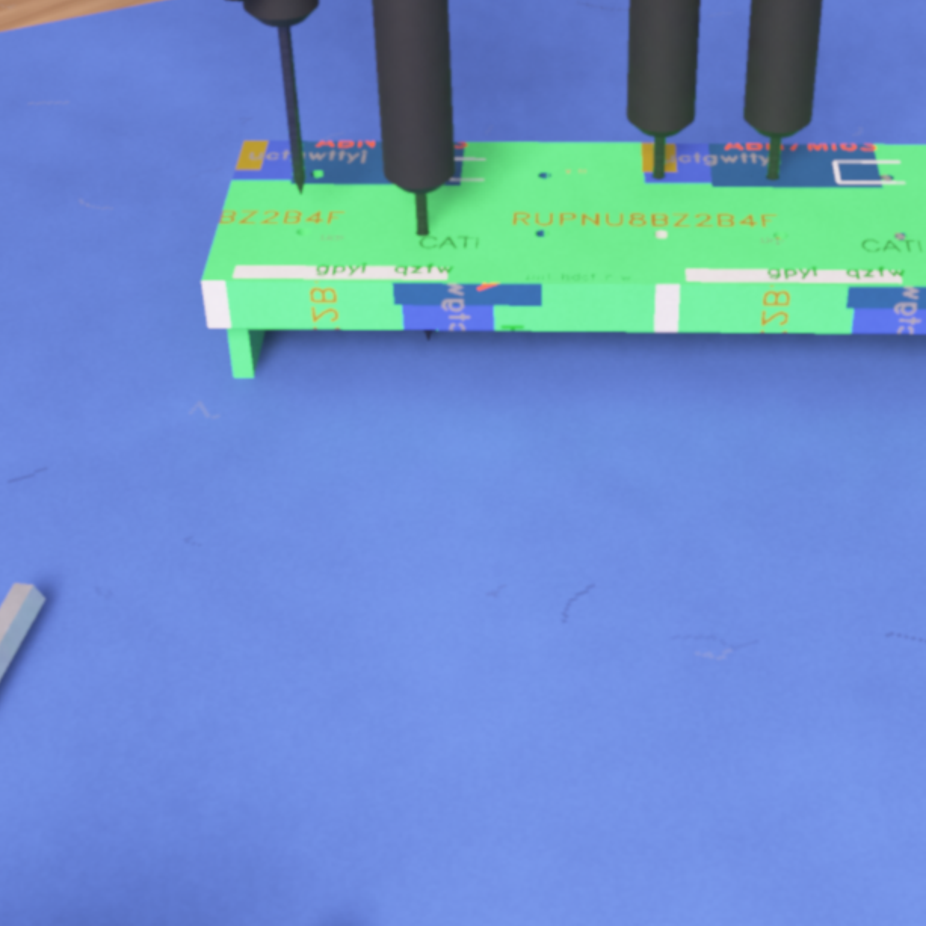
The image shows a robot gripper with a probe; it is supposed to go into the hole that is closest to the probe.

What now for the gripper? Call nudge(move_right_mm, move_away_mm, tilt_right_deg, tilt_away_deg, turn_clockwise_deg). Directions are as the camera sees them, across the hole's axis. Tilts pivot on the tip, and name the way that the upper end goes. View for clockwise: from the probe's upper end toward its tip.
nudge(-0.1, 0.0, 0, 0, 0)
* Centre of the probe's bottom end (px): [301, 194]
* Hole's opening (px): [303, 231]
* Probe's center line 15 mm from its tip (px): [291, 100]
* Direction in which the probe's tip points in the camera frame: [0.01, 0.76, 0.64]
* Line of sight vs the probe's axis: 61°
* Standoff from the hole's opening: 6 mm
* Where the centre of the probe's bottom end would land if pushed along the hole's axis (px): [304, 231]
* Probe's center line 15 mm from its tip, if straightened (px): [291, 100]
